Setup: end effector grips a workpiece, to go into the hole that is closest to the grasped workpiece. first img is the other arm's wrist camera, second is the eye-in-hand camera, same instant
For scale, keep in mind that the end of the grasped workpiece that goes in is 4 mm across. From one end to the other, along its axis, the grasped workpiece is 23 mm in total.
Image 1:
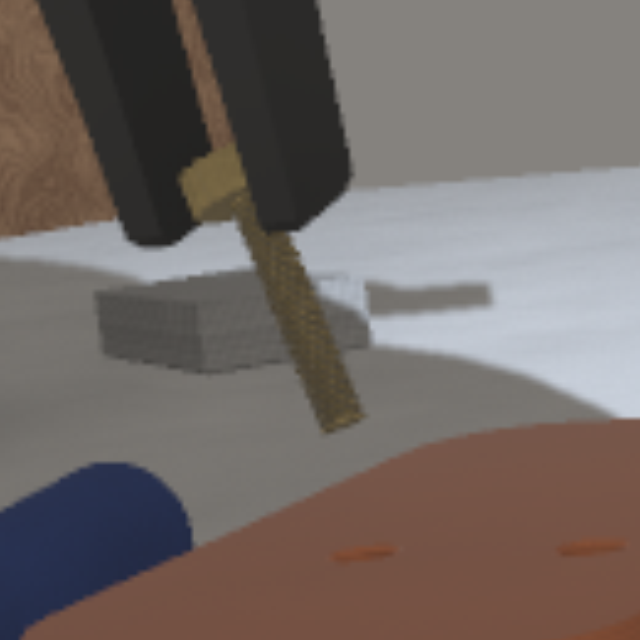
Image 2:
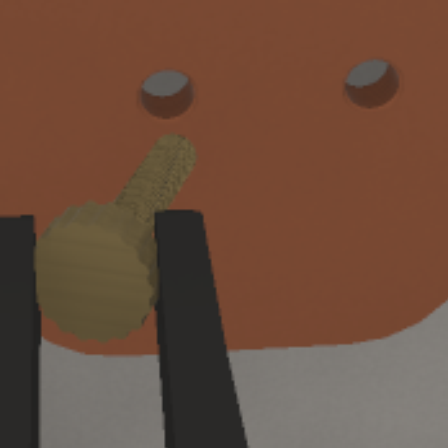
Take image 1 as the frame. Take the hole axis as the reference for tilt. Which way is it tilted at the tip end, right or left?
right

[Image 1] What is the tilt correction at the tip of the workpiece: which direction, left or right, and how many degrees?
Left, 14.8°

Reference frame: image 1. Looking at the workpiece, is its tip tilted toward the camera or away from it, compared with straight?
toward
